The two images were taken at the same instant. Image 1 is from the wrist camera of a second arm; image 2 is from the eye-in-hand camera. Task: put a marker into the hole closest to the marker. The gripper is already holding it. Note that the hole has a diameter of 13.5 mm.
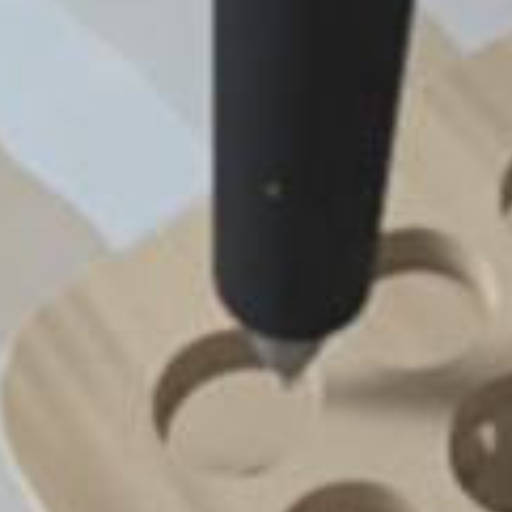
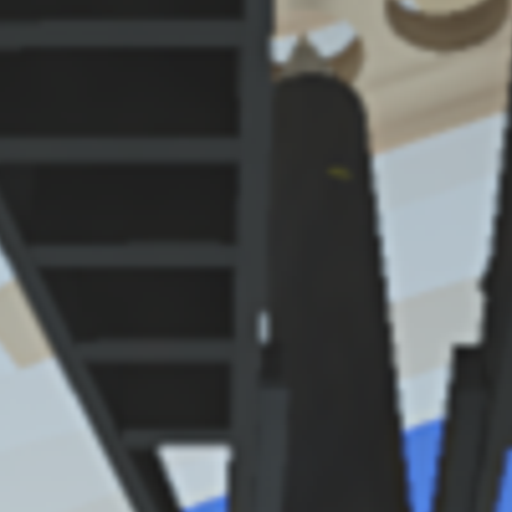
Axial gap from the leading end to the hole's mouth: 1.4 mm
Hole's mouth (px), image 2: (301, 57)
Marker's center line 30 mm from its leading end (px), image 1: (303, 135)
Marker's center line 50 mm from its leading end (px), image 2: (330, 350)
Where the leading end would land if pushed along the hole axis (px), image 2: (302, 29)
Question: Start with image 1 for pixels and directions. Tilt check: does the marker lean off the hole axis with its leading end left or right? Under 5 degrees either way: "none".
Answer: Left
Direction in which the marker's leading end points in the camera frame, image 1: [-0.08, 0.48, 0.88]
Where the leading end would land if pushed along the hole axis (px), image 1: (287, 393)
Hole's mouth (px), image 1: (236, 400)
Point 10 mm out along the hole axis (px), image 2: (306, 120)
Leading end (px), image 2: (303, 38)
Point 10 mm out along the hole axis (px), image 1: (219, 334)
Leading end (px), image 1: (285, 384)
